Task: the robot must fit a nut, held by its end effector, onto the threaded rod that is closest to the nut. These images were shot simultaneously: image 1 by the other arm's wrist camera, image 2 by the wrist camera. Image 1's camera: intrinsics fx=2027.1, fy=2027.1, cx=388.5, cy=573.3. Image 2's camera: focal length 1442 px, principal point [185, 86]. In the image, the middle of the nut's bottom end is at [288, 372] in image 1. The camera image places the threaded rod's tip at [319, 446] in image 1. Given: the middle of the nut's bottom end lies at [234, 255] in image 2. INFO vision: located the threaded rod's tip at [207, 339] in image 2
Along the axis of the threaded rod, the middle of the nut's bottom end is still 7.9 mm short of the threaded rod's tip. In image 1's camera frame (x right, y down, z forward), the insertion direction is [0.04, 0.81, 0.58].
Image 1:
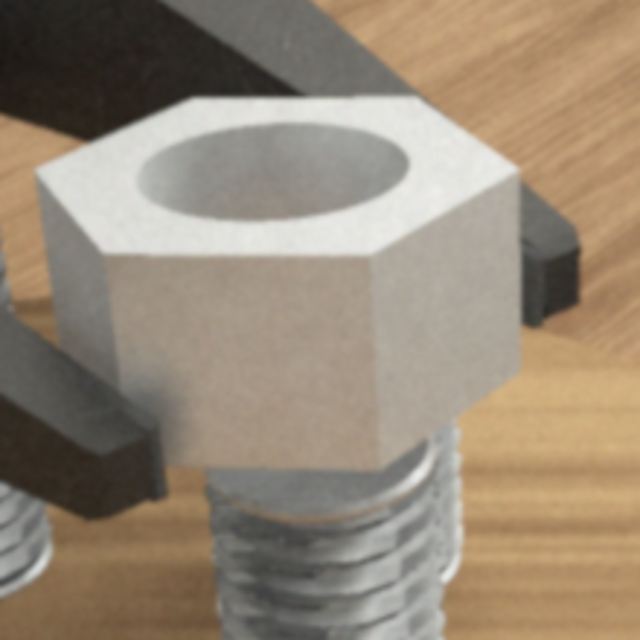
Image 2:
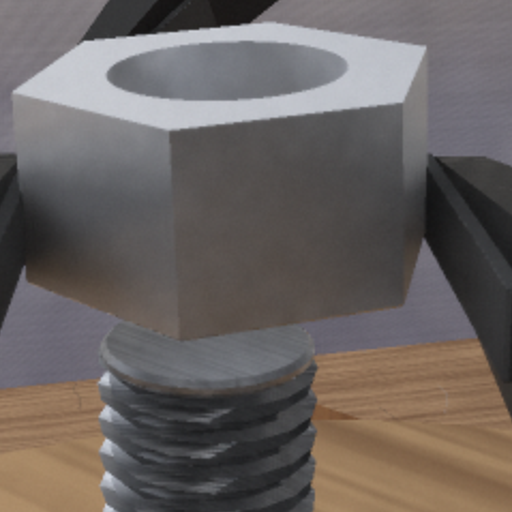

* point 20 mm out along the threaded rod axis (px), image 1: [303, 224]
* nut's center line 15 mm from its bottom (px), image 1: [275, 194]
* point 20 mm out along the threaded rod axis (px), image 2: [206, 121]
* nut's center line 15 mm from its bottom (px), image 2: [227, 91]
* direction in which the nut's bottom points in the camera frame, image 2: [0.04, 0.97, 0.25]
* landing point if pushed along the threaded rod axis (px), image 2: [234, 339]
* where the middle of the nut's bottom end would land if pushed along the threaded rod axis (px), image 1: [295, 456]
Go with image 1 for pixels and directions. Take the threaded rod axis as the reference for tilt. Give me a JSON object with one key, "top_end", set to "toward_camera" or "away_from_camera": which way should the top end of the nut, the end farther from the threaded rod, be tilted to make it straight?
{"top_end": "toward_camera"}
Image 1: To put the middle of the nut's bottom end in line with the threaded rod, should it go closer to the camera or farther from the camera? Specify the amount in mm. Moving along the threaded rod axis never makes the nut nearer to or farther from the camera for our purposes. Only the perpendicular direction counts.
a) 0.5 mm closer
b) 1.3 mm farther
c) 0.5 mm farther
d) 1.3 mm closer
b
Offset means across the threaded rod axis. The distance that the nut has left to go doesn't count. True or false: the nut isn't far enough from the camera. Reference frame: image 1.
True
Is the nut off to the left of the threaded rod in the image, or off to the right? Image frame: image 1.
It's off to the left.
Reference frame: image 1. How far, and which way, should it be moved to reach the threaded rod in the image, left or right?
2.0 mm right
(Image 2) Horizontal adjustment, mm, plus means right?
-2.4 mm
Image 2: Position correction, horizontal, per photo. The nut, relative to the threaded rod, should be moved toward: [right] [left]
Left
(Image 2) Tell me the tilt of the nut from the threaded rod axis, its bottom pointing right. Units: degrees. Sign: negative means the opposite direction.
2
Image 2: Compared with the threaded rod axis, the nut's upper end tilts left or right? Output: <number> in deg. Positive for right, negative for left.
-2
